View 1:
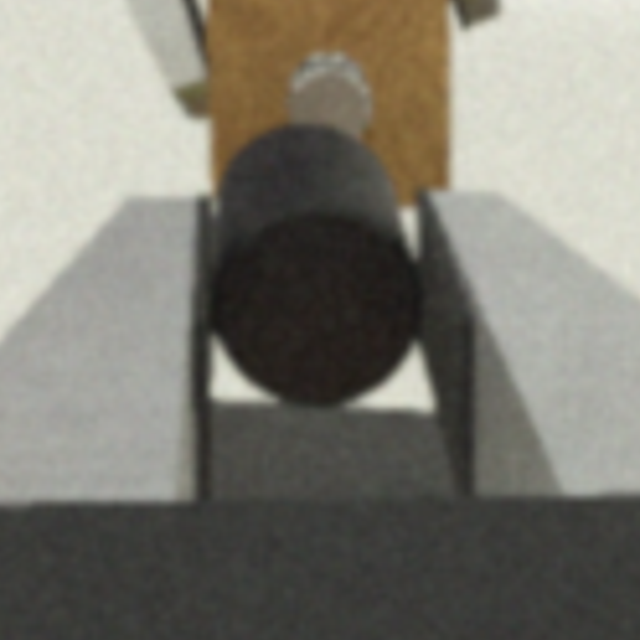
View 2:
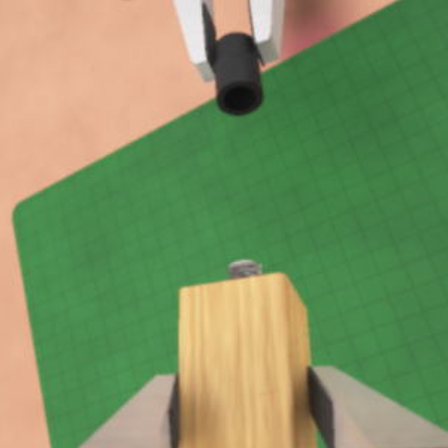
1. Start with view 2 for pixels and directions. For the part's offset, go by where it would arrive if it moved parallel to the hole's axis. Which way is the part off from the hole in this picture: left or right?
left
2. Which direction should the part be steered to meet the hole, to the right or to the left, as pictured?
It should be steered to the right.
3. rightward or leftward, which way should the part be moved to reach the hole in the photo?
rightward
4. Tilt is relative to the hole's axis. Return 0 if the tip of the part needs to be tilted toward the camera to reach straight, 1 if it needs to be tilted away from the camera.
1
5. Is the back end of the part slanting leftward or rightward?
It slants leftward.
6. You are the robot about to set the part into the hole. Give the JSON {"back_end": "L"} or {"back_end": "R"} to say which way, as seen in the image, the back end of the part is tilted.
{"back_end": "L"}
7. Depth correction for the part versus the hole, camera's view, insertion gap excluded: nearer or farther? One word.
nearer
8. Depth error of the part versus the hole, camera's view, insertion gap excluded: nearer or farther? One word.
farther
